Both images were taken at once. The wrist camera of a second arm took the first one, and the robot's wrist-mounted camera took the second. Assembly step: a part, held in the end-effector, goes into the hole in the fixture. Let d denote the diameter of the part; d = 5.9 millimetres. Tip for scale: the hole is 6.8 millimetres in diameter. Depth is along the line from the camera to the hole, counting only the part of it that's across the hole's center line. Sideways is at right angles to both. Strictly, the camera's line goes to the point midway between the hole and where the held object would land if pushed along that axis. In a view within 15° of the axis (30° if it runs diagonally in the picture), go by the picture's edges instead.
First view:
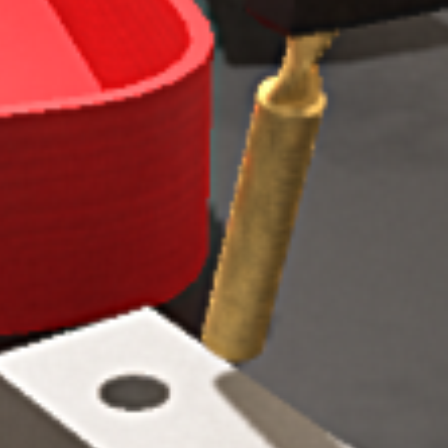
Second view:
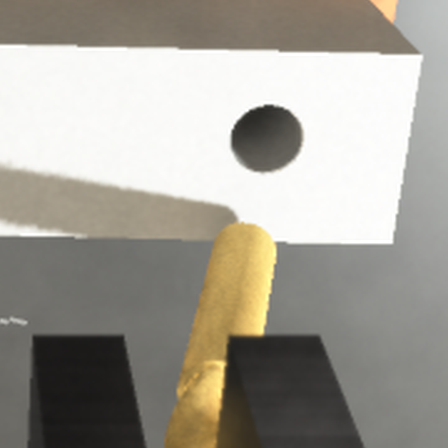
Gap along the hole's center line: 2.5 mm
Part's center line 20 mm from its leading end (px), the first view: [272, 179]
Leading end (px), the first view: [232, 345]
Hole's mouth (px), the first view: [134, 392]
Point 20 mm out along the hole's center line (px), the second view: [314, 226]
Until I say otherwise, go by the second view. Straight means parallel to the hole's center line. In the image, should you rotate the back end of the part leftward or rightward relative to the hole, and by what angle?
Rightward, 13°
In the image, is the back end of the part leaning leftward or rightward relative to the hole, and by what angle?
Leftward, 13°
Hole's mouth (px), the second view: [266, 139]
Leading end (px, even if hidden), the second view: [244, 248]
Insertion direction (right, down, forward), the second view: [0.00, -0.41, 0.91]
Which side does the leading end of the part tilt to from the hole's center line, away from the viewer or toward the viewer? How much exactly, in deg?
8 degrees away
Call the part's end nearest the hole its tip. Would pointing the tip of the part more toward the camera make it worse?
No
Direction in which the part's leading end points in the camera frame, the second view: [0.26, -0.38, 0.89]
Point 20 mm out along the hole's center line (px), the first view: [136, 199]
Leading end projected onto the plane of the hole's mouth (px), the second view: [240, 237]
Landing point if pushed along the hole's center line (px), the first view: [231, 368]
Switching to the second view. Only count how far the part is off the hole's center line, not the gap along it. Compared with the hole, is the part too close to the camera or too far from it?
Too far
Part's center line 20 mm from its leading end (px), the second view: [225, 342]
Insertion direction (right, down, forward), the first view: [0.07, 0.81, 0.58]
